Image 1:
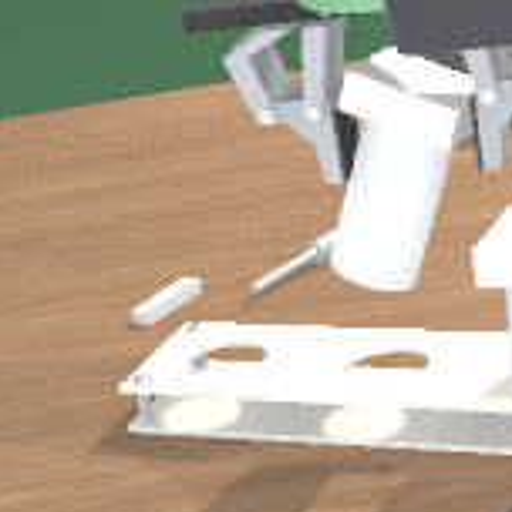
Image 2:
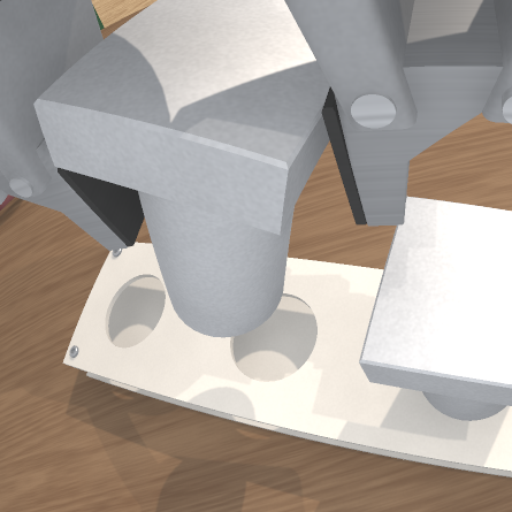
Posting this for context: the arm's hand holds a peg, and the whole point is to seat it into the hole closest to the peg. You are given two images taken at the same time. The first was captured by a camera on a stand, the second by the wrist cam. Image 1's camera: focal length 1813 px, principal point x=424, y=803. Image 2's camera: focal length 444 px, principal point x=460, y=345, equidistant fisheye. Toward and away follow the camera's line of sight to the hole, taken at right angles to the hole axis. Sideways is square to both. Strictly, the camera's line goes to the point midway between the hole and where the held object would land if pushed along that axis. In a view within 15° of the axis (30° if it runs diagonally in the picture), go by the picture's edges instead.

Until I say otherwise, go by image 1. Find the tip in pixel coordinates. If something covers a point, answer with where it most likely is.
x=373, y=270

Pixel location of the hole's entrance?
x=386, y=364

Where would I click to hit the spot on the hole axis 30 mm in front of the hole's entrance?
x=374, y=282

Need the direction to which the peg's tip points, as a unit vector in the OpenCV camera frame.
[-0.26, 0.75, 0.62]

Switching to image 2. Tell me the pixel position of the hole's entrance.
x=272, y=335

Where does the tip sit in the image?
x=226, y=281

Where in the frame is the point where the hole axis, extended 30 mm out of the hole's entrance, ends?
x=232, y=290

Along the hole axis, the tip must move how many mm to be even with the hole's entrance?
34.2 mm

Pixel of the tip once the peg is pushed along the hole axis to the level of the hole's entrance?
x=272, y=335

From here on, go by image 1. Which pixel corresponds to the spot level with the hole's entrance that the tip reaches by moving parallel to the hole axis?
x=387, y=364

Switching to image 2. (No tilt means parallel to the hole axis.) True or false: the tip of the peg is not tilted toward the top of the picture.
True

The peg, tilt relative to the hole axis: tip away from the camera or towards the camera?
Away

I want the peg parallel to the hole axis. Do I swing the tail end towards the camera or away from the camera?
Away
